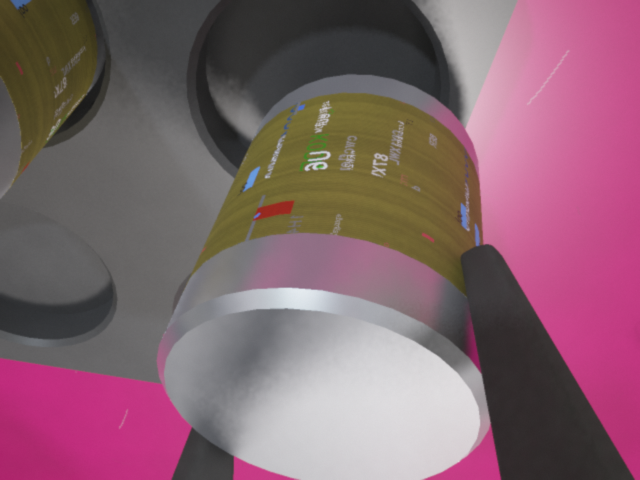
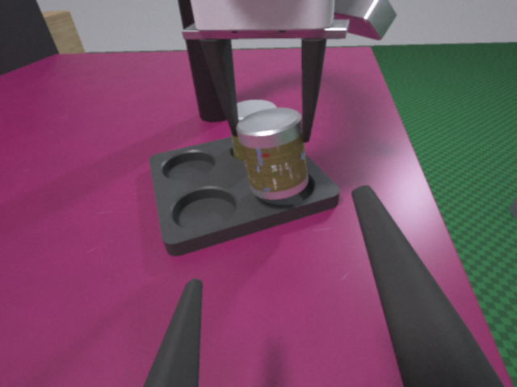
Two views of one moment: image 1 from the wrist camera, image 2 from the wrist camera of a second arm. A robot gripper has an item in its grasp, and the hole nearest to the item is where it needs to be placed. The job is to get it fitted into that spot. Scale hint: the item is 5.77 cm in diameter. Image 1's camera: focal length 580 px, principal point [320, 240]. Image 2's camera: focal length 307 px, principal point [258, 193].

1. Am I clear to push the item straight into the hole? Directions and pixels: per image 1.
Not yet. Tilt the item's back end 7° right and 4° to the near side, pivoting on its leading end. Shift the item 12 mm left and 13 mm to the near side. Then guide it straight in.
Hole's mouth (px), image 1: [317, 102]
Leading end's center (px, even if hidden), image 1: [362, 175]
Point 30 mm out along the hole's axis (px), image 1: [310, 163]
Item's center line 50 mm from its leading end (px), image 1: [332, 329]
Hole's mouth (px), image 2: [283, 184]
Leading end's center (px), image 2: [279, 183]
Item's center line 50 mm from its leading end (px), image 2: [271, 138]
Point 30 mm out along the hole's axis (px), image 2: [282, 160]
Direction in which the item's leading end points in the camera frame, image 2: [0.18, 0.81, 0.55]
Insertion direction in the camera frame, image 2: [0.06, 0.79, 0.61]
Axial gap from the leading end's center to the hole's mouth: 14 mm
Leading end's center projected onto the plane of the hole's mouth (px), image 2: [279, 194]
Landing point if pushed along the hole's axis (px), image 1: [361, 148]
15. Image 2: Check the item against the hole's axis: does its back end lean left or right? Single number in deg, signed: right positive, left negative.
-7
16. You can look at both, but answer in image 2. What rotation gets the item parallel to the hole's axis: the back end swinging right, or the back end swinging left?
Right
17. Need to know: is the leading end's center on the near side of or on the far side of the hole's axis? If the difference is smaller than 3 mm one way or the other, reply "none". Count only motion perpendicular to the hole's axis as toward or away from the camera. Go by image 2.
Near side
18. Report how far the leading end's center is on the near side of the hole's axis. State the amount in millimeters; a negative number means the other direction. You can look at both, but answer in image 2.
+18
